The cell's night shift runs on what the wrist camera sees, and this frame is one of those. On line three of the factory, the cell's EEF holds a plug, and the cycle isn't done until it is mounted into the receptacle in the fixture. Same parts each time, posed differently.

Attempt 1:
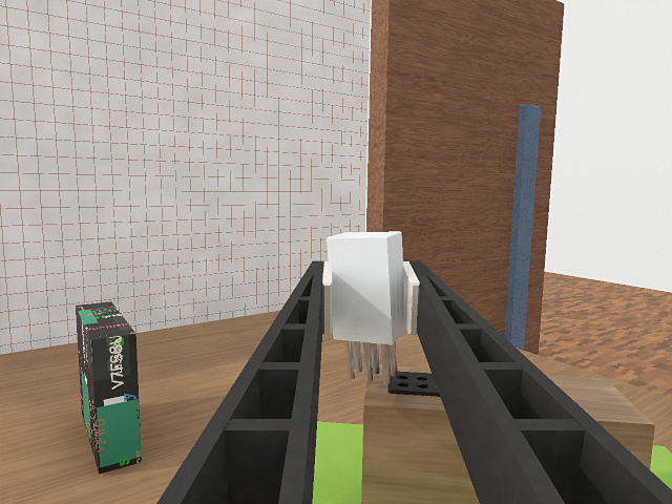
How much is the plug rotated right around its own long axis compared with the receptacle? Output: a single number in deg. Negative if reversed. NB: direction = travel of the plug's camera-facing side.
-19
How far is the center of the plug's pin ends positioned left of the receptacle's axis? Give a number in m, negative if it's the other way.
0.0131
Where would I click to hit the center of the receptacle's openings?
(422, 381)
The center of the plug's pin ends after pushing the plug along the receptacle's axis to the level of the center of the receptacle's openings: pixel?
(372, 380)
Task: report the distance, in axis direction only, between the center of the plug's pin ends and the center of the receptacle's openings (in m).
0.0012 m

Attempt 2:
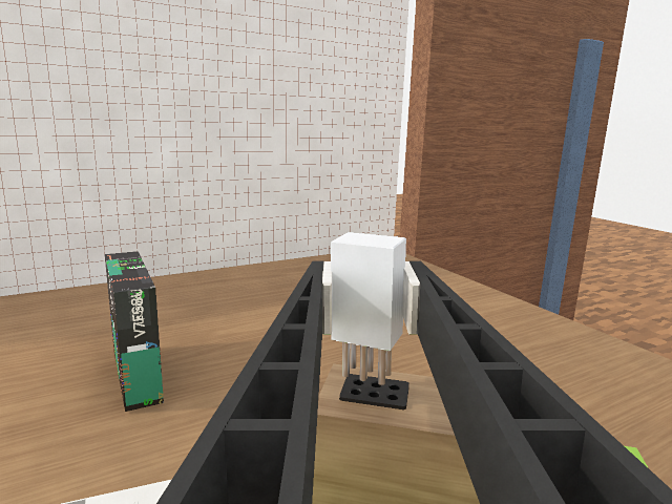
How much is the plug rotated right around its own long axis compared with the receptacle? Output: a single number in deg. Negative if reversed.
-11
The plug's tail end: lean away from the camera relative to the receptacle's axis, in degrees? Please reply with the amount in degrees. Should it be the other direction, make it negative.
0
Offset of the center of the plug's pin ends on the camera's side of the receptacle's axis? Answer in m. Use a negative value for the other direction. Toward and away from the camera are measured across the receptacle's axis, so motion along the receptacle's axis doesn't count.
0.0005
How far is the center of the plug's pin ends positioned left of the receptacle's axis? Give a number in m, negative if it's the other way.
0.0026
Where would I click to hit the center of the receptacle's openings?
(375, 389)
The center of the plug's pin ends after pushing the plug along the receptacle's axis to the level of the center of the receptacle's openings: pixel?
(365, 389)
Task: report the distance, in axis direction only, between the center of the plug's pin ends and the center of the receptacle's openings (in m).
0.0045 m

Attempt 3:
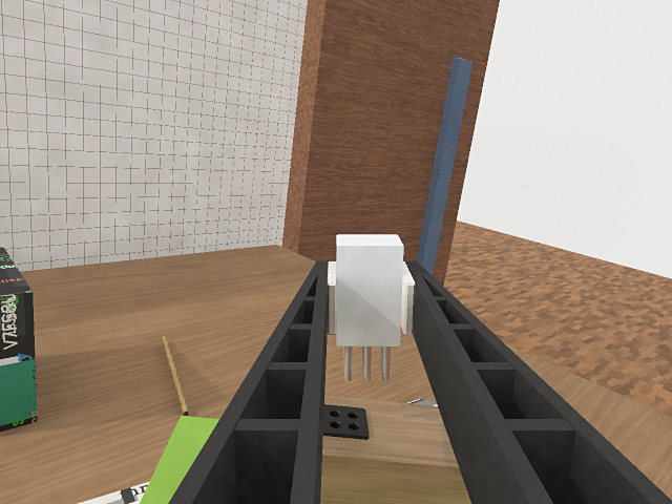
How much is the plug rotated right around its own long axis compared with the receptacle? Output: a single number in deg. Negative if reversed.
-2
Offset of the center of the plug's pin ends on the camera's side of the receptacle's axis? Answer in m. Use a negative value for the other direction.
-0.0042
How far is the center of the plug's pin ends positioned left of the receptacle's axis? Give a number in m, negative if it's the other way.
-0.0066
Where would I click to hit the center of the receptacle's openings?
(334, 418)
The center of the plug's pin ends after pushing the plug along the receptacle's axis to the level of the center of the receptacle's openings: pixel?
(360, 414)
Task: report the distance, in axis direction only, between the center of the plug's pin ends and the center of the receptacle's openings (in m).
0.0124 m

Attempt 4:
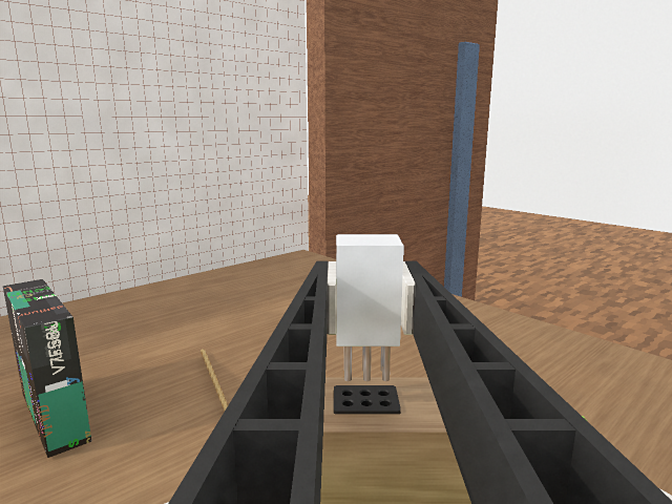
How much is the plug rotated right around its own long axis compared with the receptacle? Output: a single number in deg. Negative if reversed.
0
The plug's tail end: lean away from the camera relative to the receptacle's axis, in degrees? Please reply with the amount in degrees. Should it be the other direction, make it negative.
0
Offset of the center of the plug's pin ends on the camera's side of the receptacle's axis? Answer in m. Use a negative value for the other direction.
0.0000
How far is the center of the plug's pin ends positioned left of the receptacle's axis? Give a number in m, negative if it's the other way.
0.0000
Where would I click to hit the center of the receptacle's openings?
(365, 397)
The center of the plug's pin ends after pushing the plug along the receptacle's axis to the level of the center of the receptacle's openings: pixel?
(365, 397)
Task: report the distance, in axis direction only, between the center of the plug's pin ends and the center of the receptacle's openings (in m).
0.0070 m
